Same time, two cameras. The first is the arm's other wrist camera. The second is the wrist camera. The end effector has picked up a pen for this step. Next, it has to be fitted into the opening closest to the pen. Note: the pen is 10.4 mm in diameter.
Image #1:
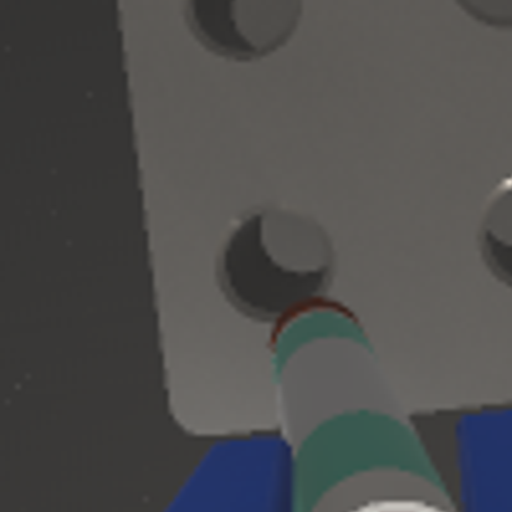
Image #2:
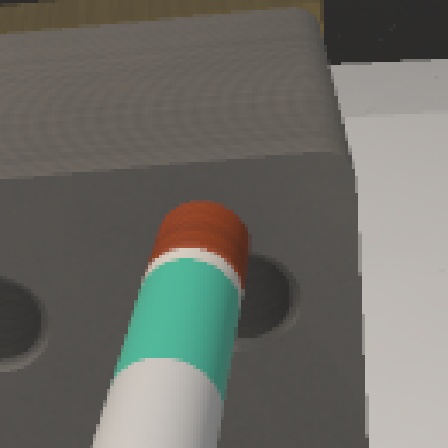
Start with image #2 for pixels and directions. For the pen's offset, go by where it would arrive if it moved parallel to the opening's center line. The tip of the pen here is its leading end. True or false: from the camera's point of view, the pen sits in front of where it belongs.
True

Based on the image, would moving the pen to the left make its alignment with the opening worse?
Yes

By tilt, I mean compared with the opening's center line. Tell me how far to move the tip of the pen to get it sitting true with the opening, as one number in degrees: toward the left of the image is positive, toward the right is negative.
7°

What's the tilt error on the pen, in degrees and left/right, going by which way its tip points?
7° right

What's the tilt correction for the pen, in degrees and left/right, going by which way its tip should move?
7° left
